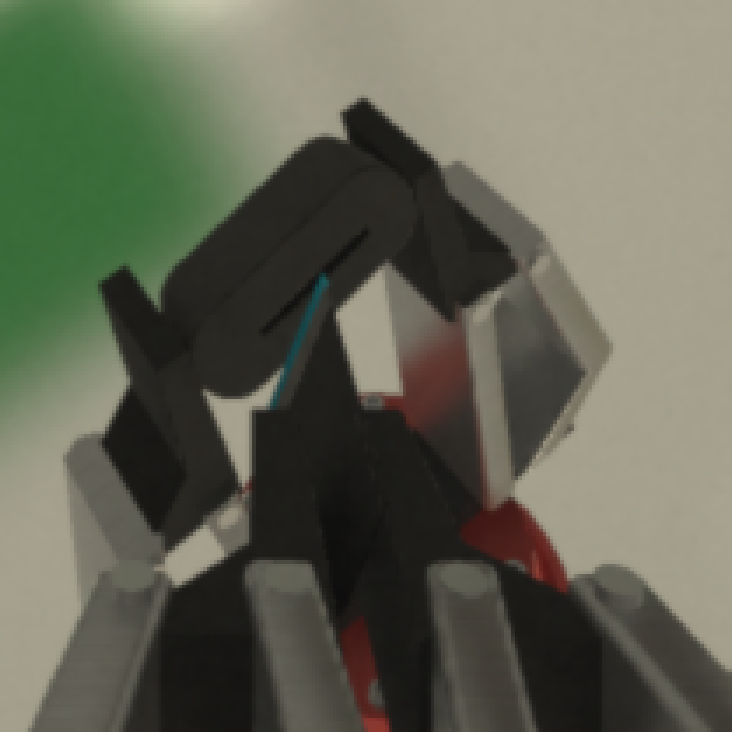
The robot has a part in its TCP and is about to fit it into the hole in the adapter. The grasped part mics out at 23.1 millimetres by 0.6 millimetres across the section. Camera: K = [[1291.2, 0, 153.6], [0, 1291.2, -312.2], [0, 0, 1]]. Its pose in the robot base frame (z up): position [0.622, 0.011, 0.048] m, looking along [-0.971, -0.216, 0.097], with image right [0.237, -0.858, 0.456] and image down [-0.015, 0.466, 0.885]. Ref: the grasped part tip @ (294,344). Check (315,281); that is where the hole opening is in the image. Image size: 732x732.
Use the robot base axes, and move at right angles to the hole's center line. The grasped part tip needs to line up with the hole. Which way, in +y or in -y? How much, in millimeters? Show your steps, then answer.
Move right ≈ 7.1 mm, along [0.06, -0.87, 0.49]
Move down in the image ≈ -5.5 mm, along [0.13, 0.49, 0.86]
y: 7.1 × -0.87 + -5.5 × 0.49 = -8.9 mm
So: -y, 8.9 mm

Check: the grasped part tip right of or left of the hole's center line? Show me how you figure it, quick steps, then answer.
Tip at (294,344), hole at (315,281)
Gap along the axis ≈ 11.7 mm
Pushed straight in, it lands at (274,319)
Its miss has a component of 41.9 px left
Scale that way ≈ 5.92 px/mm
Offset = 41.9 / 5.92 = 7.1 mm
So: left

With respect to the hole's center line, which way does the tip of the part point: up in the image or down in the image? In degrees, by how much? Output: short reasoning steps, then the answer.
Tip at (294,344)
50 mm back along its center line: (340,559)
If it were straight, that would be at (416,492)
The difference has a component of 65.8 px down in the image
At about 9.42 px/mm, that's 65.8 / 9.42 = 7.0 mm
Its tail end leans asin(7.0 / 50) = 8° that way, so its tip points up in the image
So: up, 8°

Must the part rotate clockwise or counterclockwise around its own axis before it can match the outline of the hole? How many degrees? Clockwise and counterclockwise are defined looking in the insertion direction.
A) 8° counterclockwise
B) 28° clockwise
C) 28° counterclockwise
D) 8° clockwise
B

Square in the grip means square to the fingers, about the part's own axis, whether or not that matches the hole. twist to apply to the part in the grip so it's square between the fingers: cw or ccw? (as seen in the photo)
ccw

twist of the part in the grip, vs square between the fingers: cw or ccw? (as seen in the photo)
cw

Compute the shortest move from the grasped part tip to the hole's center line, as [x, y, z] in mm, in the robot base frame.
[-0.3, -8.9, -1.3]

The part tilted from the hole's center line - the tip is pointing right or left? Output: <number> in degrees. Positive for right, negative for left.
10

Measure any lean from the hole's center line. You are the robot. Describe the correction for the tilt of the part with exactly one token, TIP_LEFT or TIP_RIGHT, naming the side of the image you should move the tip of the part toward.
TIP_LEFT

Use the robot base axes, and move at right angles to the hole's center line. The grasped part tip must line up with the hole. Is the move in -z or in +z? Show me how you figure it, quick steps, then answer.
Move right ≈ 7.1 mm, along [0.06, -0.87, 0.49]
Move down in the image ≈ -5.5 mm, along [0.13, 0.49, 0.86]
z: 7.1 × 0.49 + -5.5 × 0.86 = -1.3 mm
So: -z

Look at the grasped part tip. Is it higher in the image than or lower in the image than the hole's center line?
lower

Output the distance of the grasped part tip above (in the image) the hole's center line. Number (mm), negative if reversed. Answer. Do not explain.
-5.5

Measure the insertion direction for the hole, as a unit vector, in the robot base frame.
[-0.99, 0.01, 0.15]

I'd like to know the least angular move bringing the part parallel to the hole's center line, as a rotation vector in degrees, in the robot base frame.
[-2, 2, -13]
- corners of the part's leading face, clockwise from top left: (320,276), (324,277), (268,412), (265,410)
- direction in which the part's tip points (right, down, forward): [0.00, 0.01, 1.00]
